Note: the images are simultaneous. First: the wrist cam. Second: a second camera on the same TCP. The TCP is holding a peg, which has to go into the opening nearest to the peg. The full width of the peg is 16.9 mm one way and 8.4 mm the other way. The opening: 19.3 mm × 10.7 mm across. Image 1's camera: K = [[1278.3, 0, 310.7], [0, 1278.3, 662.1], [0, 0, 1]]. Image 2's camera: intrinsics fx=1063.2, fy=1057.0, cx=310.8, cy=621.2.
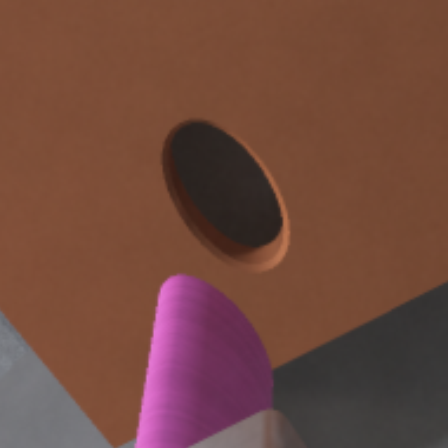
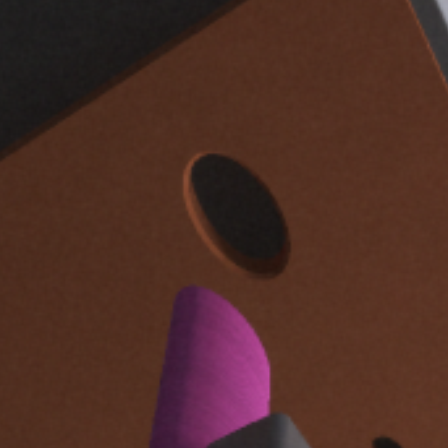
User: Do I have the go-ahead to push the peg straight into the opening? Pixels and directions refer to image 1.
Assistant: Yes. It's lined up and straight, so guide it straight in.
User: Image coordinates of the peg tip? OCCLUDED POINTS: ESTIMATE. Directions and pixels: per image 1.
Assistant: (217, 340)
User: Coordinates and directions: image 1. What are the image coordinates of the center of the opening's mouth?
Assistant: (227, 199)
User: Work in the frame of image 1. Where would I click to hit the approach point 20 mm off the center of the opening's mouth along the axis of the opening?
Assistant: (219, 281)
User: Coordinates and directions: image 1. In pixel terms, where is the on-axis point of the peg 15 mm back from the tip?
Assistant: (210, 425)
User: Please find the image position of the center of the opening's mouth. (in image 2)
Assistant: (237, 218)
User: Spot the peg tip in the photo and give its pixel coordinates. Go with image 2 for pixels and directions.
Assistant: (223, 340)
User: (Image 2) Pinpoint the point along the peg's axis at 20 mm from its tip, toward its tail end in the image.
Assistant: (213, 437)
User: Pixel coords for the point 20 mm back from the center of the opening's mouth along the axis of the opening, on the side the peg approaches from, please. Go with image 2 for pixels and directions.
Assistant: (231, 286)
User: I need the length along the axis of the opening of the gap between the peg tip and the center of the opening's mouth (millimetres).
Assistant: 33 mm
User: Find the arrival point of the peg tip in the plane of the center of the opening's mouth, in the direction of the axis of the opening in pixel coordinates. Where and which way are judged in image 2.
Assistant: (235, 221)
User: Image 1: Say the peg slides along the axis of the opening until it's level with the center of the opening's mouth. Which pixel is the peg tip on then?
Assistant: (230, 195)
